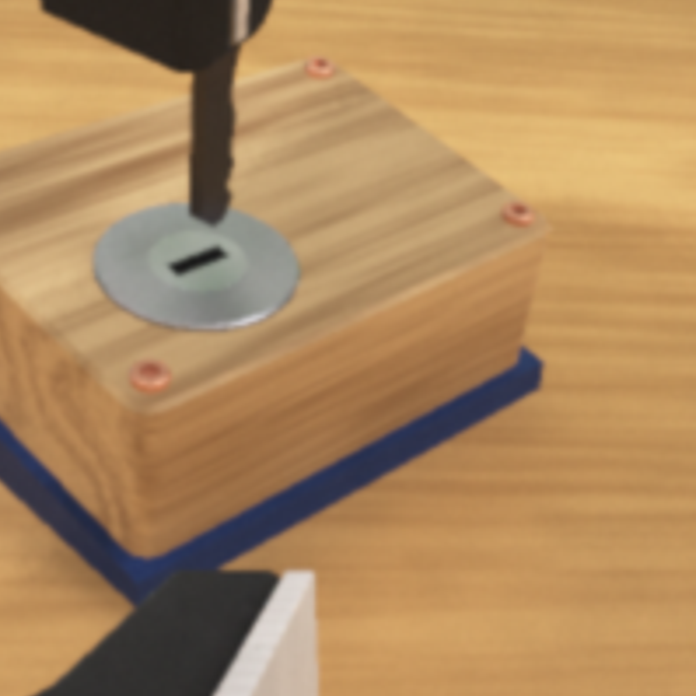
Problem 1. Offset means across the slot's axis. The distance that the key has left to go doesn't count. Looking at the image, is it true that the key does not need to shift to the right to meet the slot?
Yes

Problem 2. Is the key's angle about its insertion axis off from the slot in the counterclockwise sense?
Yes.

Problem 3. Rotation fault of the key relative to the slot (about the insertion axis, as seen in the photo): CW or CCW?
CCW

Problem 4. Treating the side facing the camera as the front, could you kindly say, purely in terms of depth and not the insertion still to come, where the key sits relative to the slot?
Behind it
